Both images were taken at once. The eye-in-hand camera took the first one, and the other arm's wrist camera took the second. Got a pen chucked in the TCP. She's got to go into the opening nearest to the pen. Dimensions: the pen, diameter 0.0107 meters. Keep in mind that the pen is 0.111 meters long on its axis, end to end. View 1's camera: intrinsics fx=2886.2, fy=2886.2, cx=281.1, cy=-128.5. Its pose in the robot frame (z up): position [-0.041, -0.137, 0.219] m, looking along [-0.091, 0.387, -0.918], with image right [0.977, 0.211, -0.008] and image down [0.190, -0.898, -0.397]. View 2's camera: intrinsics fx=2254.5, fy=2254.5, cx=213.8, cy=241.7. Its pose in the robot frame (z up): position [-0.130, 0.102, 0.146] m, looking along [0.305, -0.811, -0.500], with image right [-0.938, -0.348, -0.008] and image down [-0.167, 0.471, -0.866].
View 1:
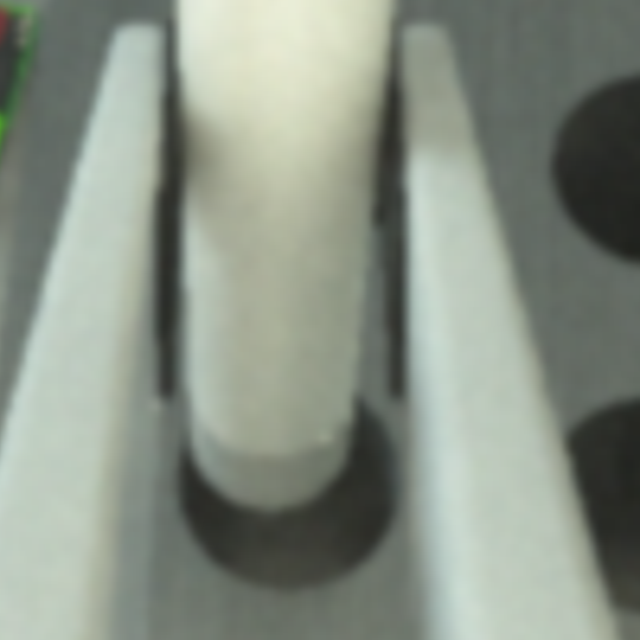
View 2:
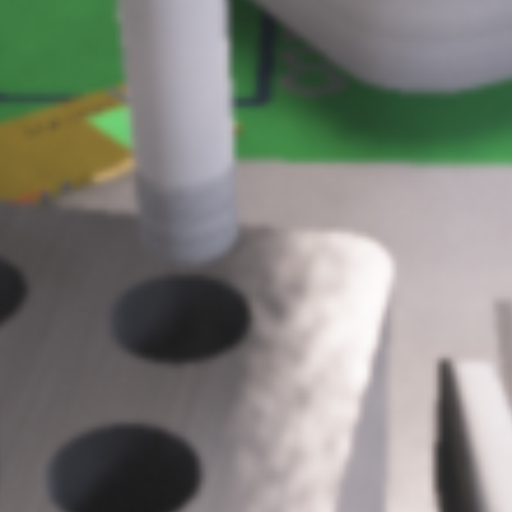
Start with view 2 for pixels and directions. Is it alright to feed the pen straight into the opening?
Yes. It's lined up and straight, so guide it straight in.
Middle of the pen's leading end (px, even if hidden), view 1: x=270, y=437
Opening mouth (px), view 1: x=289, y=479
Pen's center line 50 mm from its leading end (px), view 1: x=282, y=106
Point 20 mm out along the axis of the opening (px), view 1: x=289, y=381
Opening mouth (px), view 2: x=180, y=318
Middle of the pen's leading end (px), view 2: x=189, y=239
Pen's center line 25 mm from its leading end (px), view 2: x=174, y=45
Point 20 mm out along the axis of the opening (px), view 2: x=172, y=170
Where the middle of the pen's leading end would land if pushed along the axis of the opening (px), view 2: x=193, y=315
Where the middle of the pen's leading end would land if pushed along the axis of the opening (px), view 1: x=270, y=487
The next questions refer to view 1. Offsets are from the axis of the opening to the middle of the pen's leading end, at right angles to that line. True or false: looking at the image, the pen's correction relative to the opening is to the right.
True
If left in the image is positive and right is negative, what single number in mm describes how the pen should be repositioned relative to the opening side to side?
-1 mm
